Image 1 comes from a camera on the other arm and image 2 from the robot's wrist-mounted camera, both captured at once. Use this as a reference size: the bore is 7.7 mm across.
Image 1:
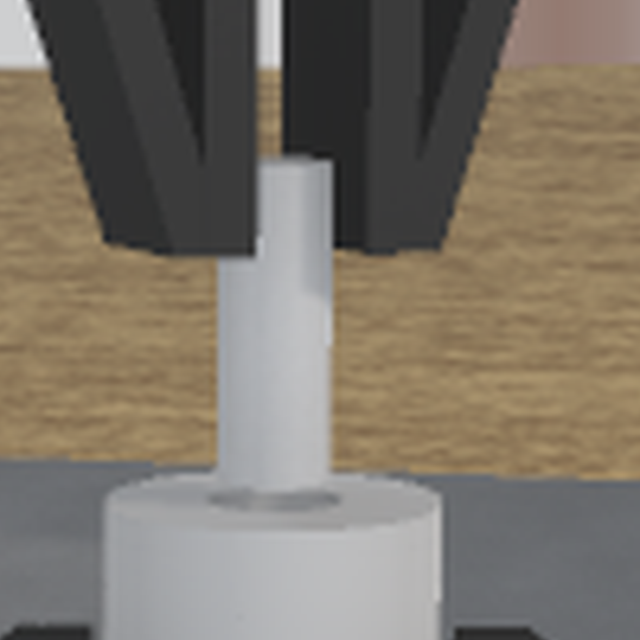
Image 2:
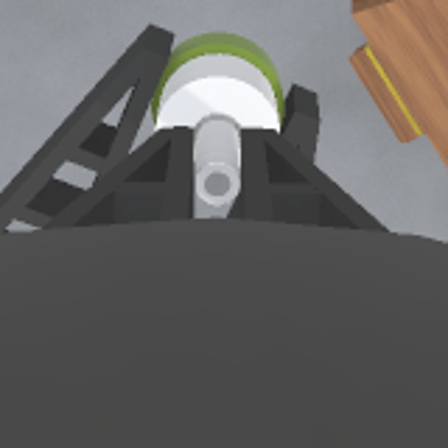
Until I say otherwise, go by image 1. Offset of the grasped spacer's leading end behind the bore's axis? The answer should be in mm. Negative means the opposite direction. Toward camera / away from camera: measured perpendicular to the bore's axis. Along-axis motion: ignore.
0
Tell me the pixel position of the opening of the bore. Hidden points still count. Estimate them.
(273, 499)
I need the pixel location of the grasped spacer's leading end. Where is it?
(273, 478)
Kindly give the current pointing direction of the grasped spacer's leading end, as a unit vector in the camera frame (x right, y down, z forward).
[-0.01, 0.96, 0.27]
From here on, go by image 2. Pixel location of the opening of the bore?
(217, 137)
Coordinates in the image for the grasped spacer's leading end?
(217, 139)
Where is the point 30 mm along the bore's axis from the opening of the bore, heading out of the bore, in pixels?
(217, 212)
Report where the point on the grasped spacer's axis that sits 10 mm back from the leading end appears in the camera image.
(217, 162)
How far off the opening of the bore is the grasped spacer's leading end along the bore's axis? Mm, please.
1 mm
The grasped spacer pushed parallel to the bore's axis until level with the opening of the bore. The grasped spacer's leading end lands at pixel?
(217, 137)
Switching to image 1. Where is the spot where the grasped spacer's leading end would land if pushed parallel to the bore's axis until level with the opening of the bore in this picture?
(273, 499)
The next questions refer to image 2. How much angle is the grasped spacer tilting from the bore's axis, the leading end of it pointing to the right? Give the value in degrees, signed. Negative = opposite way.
0
